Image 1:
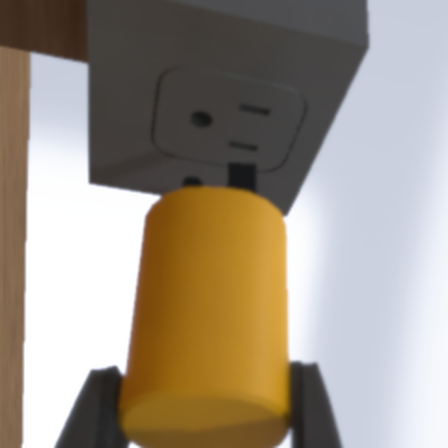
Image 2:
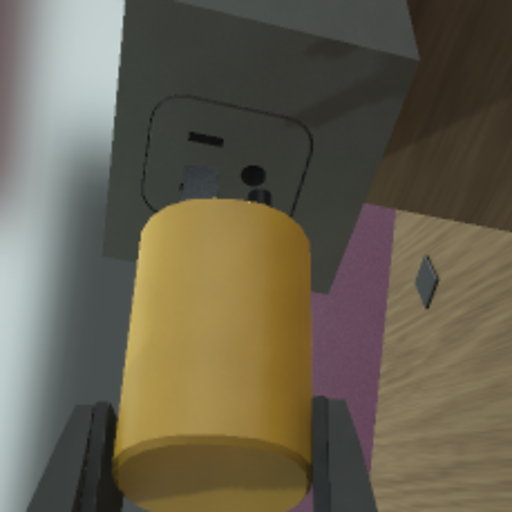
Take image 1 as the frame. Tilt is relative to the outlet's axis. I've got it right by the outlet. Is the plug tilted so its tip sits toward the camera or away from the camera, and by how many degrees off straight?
Tip away from the camera, 8°
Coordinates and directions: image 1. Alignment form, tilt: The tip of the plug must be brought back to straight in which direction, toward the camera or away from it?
The tip must be brought back 8° toward the camera.
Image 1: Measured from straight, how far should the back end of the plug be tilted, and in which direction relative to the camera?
8°, away from the camera
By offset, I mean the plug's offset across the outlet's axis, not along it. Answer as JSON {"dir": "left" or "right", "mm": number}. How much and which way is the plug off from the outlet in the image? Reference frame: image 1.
{"dir": "left", "mm": 0.9}
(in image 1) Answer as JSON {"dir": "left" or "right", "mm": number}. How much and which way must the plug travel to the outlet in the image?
{"dir": "right", "mm": 0.9}
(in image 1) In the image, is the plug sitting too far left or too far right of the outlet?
Left
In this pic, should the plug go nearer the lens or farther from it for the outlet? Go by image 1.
Nearer
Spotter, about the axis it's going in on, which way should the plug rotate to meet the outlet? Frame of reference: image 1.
Clockwise
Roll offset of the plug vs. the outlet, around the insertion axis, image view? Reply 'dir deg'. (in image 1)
ccw 10
